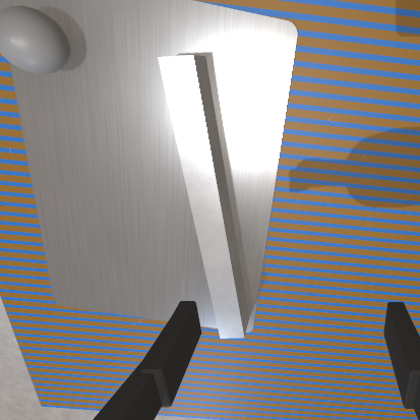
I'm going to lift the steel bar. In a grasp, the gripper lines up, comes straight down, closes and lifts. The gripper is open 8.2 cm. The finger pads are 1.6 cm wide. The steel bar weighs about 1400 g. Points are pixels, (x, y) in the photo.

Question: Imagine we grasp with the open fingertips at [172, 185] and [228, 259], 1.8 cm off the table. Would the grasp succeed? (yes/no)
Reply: no
